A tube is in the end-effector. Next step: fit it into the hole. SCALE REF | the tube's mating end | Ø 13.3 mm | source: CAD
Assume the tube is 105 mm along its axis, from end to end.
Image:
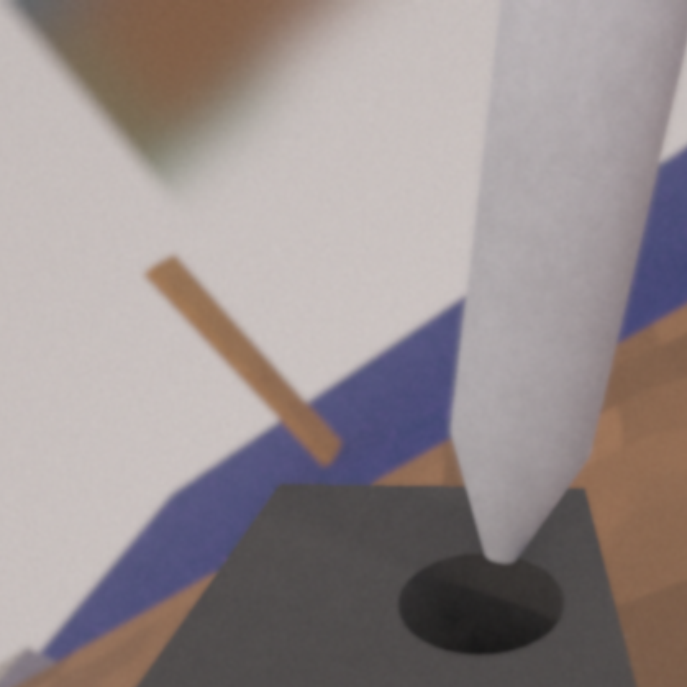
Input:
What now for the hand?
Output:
Tilt the tube's rear end 9 degrees left and 9 degrees toward the camera, pivoting on its tip. Move the tube 1.9 mm left and 6.5 mm toward the camera. Then guide it straight in.

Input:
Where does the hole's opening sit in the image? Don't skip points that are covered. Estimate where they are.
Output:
(482, 598)

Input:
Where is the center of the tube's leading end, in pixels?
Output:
(500, 556)

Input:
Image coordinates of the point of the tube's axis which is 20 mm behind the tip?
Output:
(536, 350)

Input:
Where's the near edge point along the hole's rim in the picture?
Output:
(480, 655)

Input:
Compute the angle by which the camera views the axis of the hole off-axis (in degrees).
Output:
52

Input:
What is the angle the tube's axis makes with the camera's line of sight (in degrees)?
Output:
66

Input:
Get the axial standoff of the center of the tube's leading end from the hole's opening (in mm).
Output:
0.5

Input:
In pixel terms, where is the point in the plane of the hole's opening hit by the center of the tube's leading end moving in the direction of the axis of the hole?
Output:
(500, 560)

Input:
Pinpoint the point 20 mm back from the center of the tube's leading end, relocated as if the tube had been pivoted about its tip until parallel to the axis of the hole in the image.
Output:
(502, 353)
